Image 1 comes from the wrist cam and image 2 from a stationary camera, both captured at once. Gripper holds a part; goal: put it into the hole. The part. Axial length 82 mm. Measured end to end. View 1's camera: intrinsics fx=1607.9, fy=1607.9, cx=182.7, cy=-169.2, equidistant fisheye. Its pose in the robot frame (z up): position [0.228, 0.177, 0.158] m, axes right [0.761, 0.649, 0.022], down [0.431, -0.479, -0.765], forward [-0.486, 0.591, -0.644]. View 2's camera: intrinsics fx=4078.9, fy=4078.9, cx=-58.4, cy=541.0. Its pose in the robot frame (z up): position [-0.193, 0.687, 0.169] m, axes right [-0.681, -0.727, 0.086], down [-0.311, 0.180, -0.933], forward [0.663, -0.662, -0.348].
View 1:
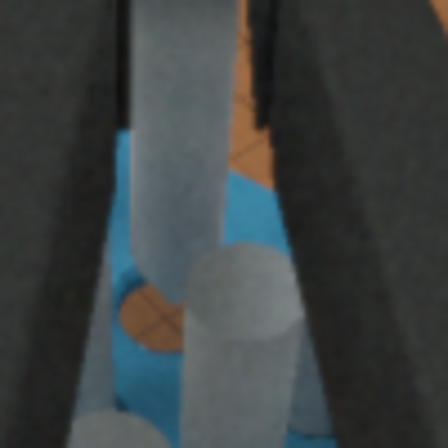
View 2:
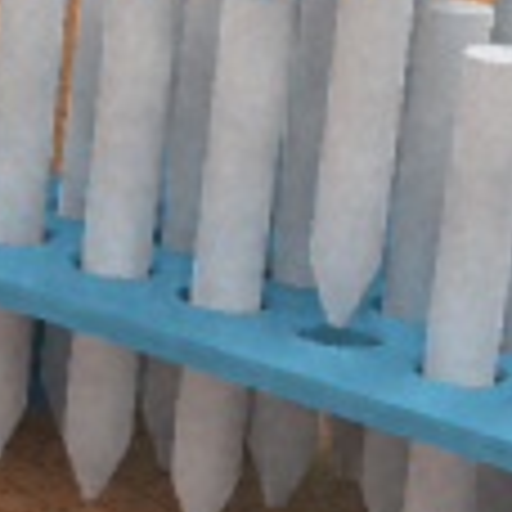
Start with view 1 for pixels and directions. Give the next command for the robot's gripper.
It's lined up and straight, so push it straight in.
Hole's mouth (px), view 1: (169, 304)
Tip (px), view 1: (174, 294)
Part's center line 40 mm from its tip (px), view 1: (183, 66)
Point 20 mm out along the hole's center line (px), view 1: (172, 203)
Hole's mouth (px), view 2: (339, 332)
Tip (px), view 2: (337, 322)
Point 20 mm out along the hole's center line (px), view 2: (356, 197)
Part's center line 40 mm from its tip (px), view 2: (370, 47)
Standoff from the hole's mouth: 1.6 mm
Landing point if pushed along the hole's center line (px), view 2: (335, 332)
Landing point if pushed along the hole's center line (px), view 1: (174, 302)
